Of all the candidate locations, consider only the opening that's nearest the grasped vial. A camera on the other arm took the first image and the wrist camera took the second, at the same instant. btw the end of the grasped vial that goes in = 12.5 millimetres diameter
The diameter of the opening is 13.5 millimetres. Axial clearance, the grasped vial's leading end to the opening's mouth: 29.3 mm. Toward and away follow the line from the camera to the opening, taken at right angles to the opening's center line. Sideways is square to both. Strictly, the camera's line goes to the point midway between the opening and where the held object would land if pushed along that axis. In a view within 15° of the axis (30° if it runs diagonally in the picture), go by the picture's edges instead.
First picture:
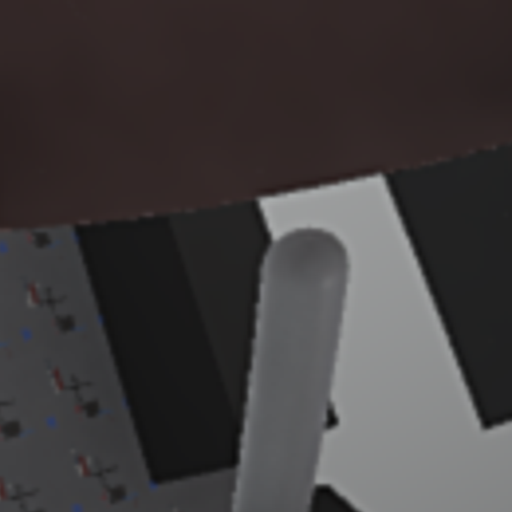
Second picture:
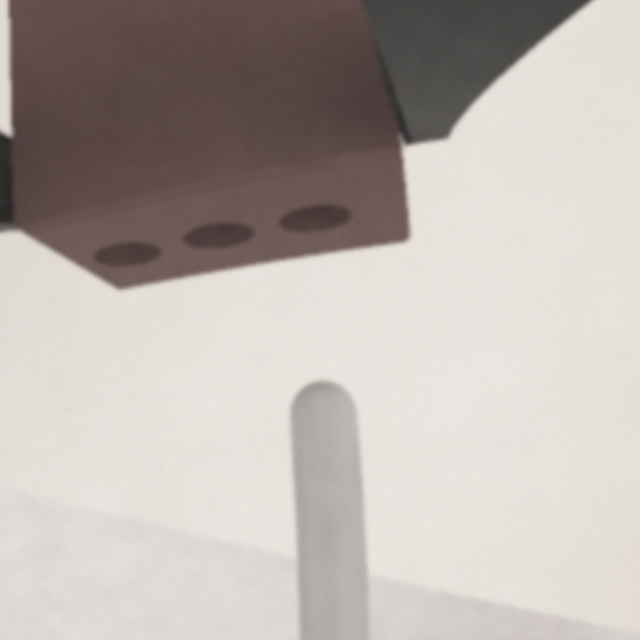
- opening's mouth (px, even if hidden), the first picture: [364, 75]
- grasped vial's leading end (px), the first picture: [309, 235]
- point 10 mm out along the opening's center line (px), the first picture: [356, 137]
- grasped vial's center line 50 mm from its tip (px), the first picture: [277, 469]
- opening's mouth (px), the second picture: [315, 219]
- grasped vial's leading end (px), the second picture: [320, 381]
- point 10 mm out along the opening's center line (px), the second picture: [323, 270]
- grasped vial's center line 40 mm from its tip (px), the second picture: [333, 608]
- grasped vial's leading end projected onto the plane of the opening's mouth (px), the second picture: [300, 228]
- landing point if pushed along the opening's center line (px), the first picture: [331, 67]
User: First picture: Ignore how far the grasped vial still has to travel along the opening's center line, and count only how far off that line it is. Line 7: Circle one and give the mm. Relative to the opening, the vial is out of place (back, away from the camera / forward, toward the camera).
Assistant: Back, away from the camera, 2 mm
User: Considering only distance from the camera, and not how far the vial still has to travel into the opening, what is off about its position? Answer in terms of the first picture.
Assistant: It is too far from the camera
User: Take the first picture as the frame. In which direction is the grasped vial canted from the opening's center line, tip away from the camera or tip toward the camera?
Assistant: away
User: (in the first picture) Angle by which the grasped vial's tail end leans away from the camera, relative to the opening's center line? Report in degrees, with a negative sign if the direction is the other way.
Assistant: -6
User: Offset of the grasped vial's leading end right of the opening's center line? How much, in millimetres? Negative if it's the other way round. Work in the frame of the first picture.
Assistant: -4
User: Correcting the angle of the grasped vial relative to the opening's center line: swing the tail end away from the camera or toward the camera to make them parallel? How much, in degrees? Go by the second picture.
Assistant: away, 6°
